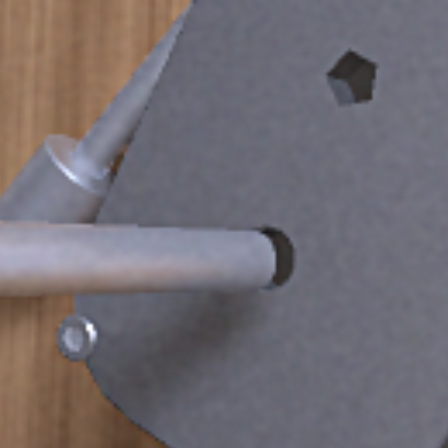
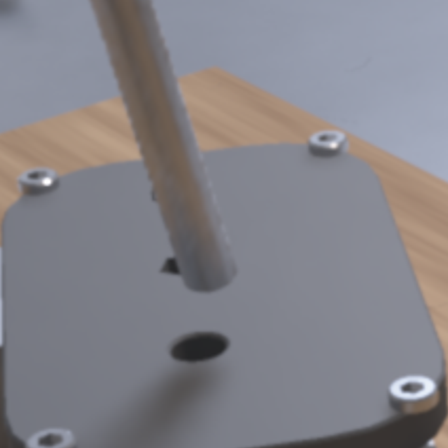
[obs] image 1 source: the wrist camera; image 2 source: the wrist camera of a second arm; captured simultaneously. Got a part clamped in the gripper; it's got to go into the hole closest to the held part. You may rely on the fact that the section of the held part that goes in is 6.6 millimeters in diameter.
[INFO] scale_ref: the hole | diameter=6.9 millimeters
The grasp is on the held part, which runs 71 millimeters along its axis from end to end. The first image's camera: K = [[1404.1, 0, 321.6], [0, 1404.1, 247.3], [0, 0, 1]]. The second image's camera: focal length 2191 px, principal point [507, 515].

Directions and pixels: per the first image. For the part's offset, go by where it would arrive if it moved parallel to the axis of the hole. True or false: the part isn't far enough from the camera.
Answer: True

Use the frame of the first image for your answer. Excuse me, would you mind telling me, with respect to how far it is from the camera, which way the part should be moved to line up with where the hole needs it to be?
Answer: Farther from the camera

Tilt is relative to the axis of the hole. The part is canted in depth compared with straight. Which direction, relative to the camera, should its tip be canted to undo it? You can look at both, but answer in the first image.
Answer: Away from the camera

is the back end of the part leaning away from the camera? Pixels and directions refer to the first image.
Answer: yes
